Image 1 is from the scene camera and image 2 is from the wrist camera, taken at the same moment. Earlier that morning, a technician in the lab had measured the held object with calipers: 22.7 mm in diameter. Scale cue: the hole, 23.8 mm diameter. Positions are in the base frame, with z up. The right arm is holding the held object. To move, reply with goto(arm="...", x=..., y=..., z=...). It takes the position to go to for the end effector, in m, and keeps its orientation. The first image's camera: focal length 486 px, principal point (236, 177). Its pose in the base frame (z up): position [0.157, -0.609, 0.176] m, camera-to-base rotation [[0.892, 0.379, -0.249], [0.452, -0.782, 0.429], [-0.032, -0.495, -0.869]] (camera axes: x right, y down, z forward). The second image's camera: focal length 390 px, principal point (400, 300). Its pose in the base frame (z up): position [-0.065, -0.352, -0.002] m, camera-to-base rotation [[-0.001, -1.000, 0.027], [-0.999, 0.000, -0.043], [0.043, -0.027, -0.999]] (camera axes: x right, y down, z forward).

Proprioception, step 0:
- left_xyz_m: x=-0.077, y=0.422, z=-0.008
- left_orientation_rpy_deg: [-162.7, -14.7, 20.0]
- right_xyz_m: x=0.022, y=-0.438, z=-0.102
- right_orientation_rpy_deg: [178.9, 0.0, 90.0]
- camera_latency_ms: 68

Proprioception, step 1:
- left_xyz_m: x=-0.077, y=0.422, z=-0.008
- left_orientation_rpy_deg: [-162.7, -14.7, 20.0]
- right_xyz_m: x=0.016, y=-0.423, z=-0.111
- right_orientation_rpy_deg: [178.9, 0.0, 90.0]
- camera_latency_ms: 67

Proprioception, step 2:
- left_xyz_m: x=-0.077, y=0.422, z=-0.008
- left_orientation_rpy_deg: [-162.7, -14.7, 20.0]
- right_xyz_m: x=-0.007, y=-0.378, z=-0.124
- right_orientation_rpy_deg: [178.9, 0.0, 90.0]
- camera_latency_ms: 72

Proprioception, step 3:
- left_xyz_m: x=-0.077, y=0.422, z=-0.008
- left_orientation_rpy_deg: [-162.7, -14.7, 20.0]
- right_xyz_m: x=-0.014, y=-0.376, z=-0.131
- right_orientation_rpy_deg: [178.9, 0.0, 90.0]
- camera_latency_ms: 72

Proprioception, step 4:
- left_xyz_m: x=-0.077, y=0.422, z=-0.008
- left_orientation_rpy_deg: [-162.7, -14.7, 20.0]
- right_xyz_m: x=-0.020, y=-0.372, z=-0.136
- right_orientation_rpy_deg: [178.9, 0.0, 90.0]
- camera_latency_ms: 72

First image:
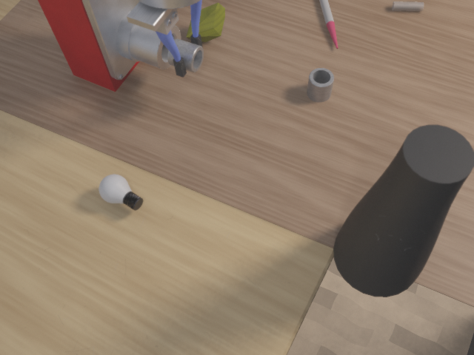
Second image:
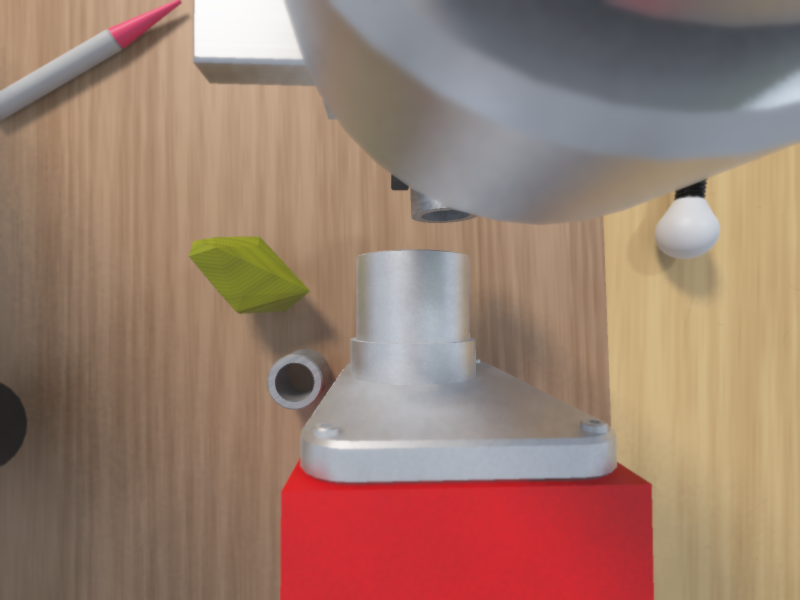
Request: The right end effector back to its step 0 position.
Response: goto(arm="right", x=0.022, y=-0.438, z=-0.102)

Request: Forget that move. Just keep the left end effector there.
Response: goto(arm="left", x=-0.077, y=0.422, z=-0.008)
